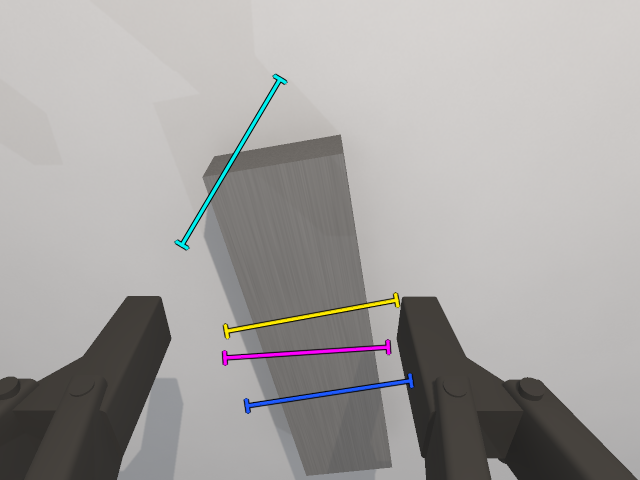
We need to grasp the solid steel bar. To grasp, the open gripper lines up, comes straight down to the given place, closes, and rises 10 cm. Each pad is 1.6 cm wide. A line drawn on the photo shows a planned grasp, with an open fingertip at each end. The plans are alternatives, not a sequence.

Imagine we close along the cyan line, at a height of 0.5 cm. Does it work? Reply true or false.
false

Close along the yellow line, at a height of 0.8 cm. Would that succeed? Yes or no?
Yes

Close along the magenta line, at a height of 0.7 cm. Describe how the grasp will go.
It's held firmly, and lifts cleanly.
